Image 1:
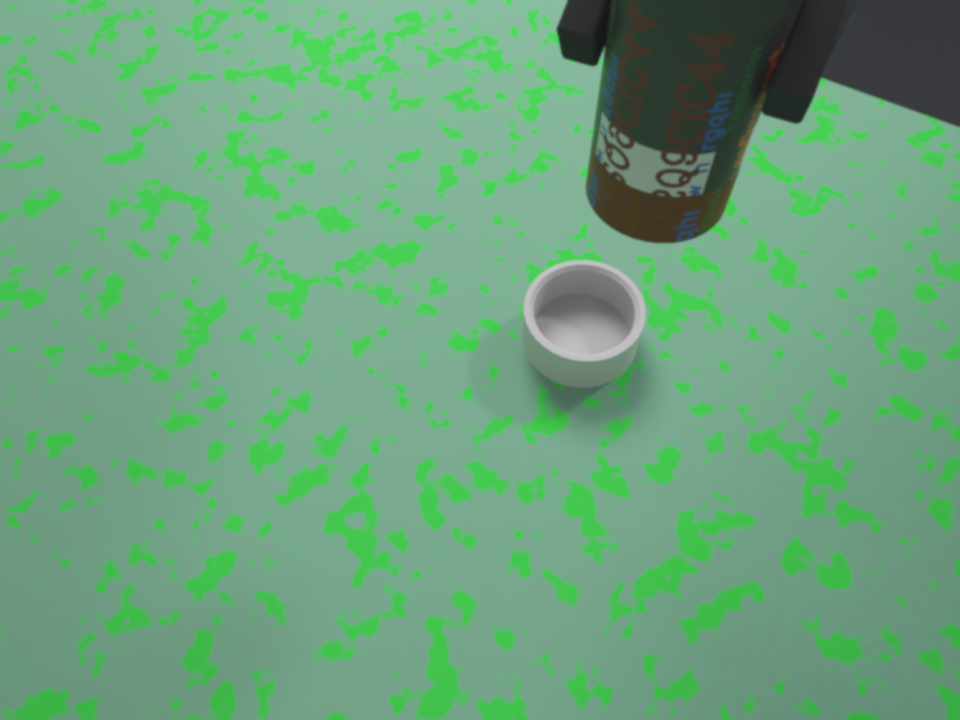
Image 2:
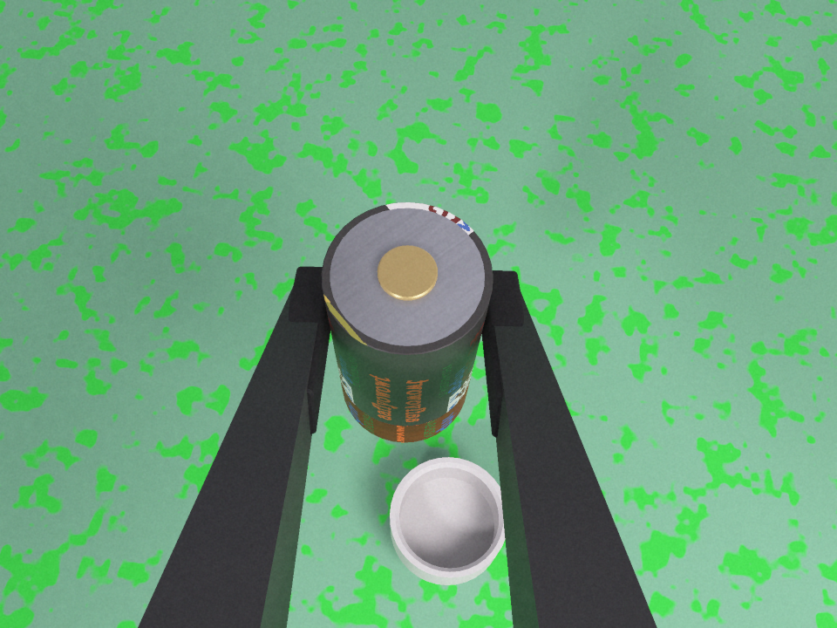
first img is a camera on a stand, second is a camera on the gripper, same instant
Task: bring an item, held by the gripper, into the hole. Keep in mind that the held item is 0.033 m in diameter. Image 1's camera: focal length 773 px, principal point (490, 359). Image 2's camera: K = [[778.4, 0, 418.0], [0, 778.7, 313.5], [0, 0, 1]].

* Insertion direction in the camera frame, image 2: [-0.02, 0.45, 0.89]
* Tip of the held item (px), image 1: (655, 191)
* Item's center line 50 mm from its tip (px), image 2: (406, 299)
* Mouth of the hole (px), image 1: (584, 308)
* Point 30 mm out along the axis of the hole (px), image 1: (593, 253)
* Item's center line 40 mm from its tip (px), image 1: (693, 40)
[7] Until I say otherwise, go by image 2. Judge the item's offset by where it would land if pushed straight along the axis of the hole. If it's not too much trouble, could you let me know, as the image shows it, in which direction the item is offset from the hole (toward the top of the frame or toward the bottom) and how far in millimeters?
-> Toward the top of the frame, 17.1 mm
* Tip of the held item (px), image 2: (405, 381)
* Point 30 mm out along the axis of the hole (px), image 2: (454, 494)
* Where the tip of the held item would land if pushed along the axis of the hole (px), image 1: (612, 364)
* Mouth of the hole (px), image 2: (449, 515)
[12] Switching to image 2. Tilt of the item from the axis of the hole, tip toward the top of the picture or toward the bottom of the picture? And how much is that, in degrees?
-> Up, 2°
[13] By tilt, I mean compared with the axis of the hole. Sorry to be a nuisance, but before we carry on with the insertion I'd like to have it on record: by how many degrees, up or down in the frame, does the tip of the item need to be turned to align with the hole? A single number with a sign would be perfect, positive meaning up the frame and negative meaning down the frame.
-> -2°
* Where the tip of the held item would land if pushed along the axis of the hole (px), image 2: (403, 466)
